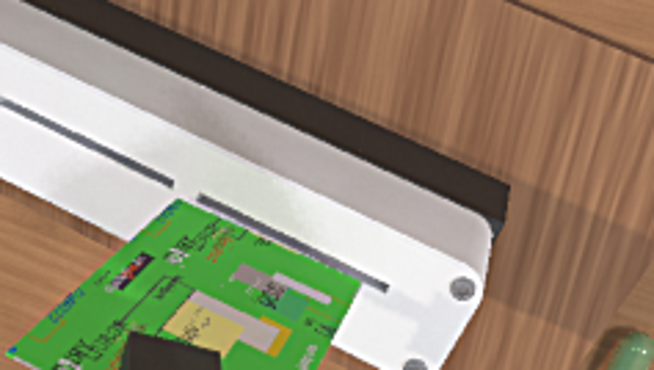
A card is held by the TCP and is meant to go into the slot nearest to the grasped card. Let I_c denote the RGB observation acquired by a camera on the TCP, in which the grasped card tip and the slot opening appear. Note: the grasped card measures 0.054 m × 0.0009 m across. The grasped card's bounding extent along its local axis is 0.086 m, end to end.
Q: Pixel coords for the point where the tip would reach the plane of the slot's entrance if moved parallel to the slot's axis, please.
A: (272, 234)
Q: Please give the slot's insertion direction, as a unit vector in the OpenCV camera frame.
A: [0.35, -0.39, 0.85]
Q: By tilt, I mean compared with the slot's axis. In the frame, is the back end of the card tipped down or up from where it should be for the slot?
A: down
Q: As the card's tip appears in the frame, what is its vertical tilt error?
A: Tip tilted up
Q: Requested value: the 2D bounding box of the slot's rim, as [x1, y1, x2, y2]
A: [196, 192, 389, 293]
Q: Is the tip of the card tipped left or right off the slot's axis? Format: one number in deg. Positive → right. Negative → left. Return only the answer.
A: 3
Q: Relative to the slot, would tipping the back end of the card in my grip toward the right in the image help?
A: Yes
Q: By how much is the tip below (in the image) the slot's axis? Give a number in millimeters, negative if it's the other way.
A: -1.6
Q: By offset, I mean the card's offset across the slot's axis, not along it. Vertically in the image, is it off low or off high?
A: High
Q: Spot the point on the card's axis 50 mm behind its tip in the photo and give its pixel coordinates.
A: (197, 328)
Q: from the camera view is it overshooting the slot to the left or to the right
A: to the left
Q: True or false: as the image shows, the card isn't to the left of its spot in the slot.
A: False
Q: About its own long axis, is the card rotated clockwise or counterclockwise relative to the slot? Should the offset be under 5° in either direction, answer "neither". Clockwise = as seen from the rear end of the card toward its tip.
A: neither
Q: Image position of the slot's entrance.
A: (290, 242)
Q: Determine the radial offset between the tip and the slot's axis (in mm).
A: 5.3 mm
